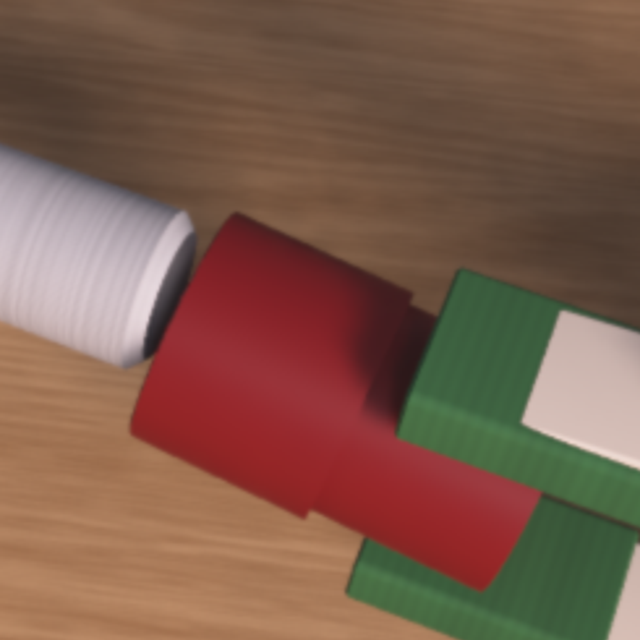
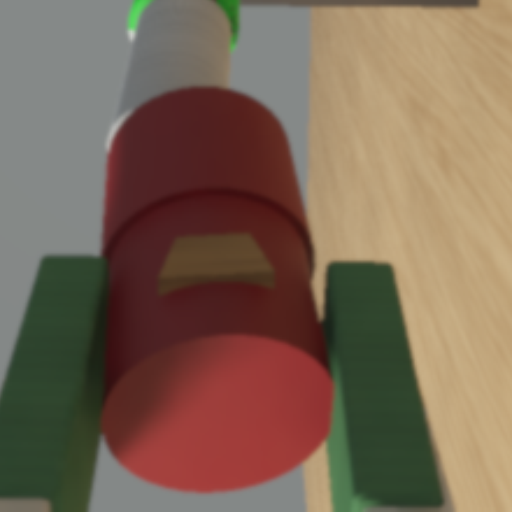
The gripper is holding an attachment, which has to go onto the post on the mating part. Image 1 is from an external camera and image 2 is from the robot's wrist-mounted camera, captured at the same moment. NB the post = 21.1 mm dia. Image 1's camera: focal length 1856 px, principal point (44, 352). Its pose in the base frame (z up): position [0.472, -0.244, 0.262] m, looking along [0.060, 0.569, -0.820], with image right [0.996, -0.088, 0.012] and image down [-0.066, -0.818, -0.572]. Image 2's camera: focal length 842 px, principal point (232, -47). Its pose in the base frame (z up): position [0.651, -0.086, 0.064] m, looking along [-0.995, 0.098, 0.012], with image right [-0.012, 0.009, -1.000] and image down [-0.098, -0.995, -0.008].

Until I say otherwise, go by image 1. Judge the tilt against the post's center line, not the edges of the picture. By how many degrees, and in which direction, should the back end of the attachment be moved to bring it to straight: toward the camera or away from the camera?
4°, toward the camera
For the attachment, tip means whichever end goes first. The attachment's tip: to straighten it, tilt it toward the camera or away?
Away, by 4°.
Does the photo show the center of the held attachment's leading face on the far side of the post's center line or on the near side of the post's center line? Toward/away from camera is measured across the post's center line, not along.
far side
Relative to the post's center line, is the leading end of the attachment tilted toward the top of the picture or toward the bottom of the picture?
up
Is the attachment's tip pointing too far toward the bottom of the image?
No
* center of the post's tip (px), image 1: (170, 296)
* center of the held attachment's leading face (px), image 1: (182, 323)
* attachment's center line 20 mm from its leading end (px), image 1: (326, 391)
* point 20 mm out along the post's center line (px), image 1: (320, 353)
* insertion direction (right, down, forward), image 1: [-0.91, -0.35, 0.23]
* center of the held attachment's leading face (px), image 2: (199, 161)
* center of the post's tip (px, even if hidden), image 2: (166, 158)
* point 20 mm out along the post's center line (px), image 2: (154, 242)
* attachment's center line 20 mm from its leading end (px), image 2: (206, 248)
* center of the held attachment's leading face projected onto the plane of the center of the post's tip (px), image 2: (199, 154)
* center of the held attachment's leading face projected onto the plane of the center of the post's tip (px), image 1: (169, 318)
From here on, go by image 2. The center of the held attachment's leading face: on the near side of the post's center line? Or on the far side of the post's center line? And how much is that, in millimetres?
near side, 1.5 mm
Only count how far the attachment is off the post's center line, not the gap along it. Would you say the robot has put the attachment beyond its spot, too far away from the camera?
No
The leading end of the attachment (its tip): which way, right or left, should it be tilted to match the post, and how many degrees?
Right, 6°
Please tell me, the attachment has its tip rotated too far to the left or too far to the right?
Too far to the left.
